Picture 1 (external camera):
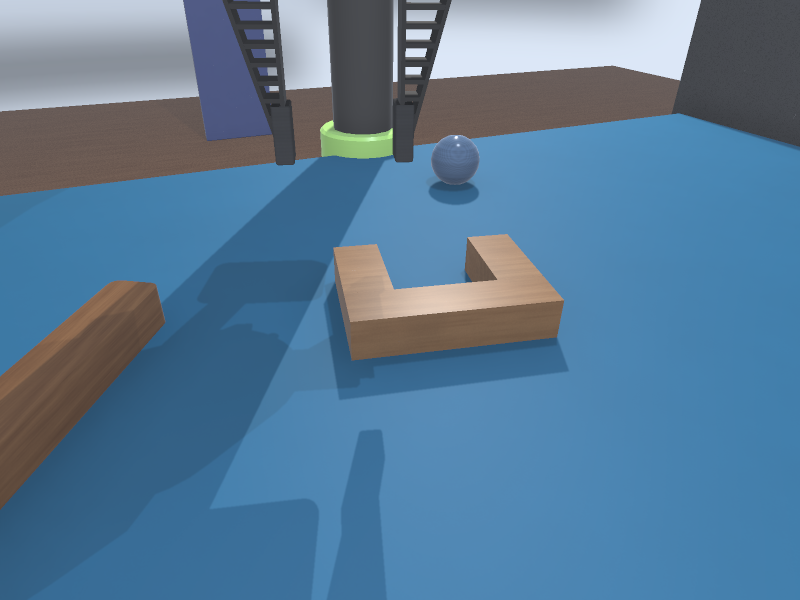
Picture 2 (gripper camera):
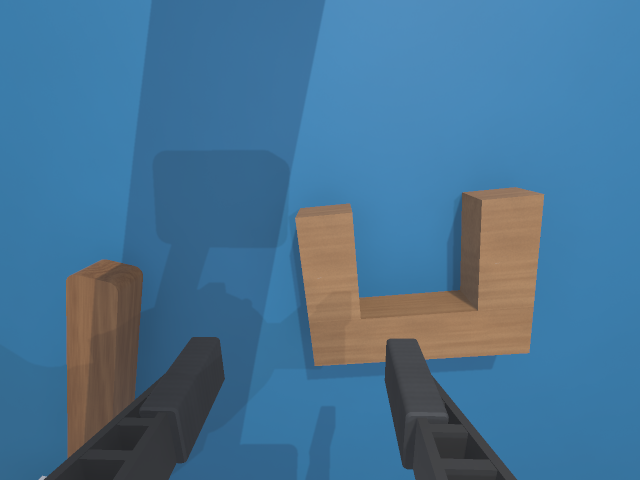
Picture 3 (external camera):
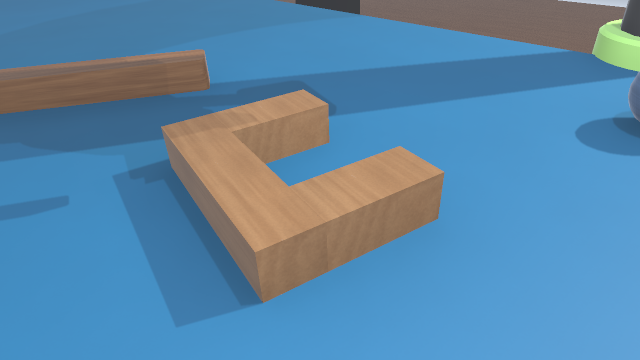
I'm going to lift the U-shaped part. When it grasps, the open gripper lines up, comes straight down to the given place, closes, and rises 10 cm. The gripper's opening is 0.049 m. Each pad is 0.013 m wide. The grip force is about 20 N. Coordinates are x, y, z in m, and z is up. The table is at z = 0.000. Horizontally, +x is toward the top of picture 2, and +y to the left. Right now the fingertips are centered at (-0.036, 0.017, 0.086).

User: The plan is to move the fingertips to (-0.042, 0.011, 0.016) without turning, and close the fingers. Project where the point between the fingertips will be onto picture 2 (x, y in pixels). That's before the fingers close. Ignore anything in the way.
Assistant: (328, 282)

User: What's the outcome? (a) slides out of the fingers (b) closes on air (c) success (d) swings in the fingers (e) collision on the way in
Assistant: c
